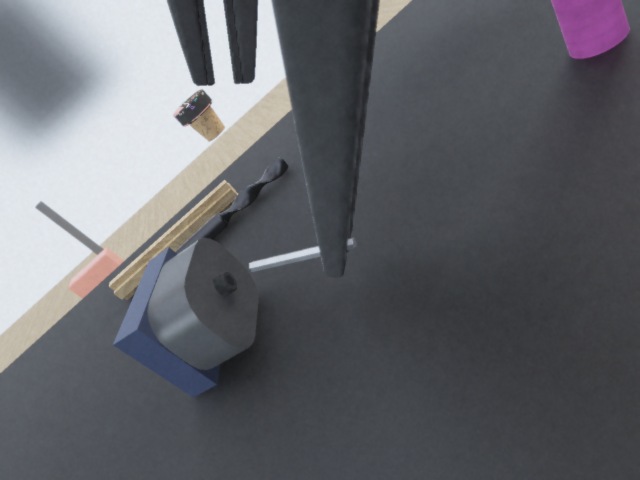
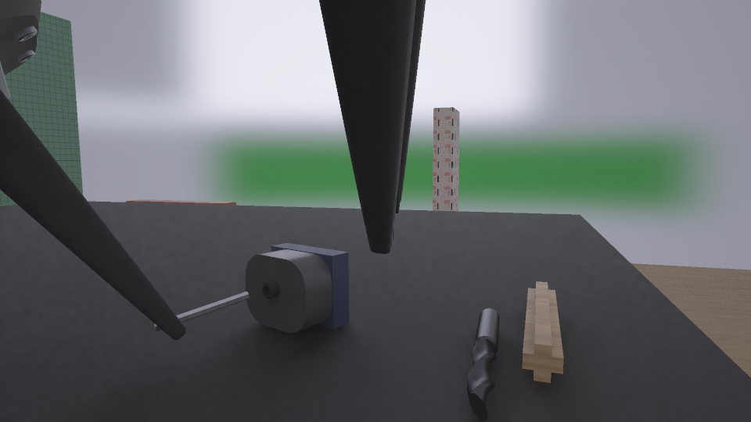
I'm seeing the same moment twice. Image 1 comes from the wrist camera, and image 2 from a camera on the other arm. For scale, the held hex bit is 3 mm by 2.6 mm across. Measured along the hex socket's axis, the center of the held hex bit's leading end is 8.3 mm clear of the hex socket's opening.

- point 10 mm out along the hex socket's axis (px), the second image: (244, 296)
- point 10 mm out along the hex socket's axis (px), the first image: (256, 263)
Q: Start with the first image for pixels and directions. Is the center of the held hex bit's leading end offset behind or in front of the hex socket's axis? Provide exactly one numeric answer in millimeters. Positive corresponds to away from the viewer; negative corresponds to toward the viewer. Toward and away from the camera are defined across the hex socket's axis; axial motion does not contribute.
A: -0.3
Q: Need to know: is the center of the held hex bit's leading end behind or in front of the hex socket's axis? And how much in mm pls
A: in front, 0.3 mm
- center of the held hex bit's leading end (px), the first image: (251, 267)
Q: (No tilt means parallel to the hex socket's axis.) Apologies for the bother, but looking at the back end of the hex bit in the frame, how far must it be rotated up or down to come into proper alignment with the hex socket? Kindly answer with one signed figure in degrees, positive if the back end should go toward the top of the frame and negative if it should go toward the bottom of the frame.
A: +16°
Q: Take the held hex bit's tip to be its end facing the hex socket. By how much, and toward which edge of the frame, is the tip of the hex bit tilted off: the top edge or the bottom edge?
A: 16° toward the top edge
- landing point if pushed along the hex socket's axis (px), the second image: (266, 290)
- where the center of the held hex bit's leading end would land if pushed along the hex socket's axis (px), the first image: (230, 280)
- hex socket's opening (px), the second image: (266, 290)
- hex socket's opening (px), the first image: (230, 280)
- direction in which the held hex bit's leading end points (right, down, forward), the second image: [0.80, -0.23, 0.56]
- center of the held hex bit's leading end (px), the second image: (248, 294)
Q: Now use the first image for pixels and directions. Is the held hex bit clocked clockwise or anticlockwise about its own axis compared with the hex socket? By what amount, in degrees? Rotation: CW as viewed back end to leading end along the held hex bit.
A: Hard to tell from this view: probably between 4° clockwise and 31° anticlockwise. I'd look again from closer, or from another side.
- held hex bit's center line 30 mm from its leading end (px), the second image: (162, 324)
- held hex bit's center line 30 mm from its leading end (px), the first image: (346, 244)
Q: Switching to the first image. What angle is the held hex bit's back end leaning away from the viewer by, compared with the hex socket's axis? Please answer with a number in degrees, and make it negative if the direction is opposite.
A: -9
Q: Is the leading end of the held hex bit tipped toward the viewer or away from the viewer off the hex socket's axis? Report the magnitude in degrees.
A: away, 9°
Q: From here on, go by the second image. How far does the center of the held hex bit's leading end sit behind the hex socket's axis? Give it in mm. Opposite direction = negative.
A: 0.3
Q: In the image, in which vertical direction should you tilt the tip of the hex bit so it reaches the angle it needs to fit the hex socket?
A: Down
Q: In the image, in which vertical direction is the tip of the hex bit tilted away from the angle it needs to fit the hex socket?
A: Up
